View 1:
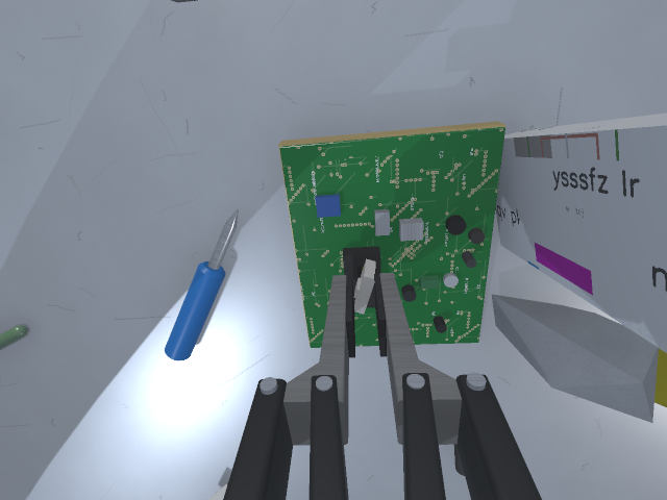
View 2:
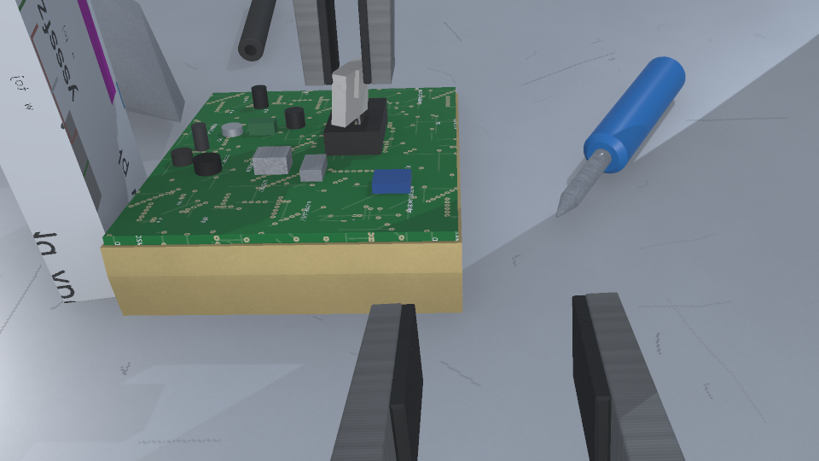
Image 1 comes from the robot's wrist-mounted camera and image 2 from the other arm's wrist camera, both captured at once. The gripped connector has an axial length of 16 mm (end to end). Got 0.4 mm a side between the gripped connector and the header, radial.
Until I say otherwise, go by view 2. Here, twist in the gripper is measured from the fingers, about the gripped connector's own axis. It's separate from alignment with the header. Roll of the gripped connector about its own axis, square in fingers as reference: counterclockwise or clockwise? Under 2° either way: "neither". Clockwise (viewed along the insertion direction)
Clockwise
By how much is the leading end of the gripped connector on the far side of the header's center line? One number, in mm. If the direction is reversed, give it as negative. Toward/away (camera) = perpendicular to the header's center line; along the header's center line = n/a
-3.9
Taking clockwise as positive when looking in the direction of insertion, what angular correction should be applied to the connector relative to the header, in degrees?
-18°
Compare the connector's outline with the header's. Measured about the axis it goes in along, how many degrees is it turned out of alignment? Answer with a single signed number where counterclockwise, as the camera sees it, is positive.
-18 degrees
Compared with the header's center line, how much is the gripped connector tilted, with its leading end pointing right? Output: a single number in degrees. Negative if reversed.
-5
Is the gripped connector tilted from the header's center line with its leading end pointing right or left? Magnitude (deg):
Left, 5°
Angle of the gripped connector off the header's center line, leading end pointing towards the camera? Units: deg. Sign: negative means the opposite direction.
-1
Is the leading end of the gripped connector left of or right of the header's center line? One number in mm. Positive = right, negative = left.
-2.0
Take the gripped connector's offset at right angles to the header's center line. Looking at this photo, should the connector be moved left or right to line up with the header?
It should be moved right.
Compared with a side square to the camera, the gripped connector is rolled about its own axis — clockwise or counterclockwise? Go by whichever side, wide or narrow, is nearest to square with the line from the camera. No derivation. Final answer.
Clockwise
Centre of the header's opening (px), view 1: (363, 282)
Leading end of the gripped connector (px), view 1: (366, 275)
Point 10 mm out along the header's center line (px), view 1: (363, 294)
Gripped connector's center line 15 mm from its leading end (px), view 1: (364, 294)
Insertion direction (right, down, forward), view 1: [0.06, -0.45, 0.89]
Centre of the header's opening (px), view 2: (356, 114)
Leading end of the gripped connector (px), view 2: (350, 117)
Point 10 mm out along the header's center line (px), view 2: (354, 83)
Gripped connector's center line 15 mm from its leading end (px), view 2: (351, 69)
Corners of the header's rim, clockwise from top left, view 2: (351, 104), (367, 104), (362, 124), (344, 125)
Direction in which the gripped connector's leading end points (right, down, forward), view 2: [-0.06, 0.87, 0.48]
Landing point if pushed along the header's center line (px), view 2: (350, 119)
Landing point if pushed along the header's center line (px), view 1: (366, 274)
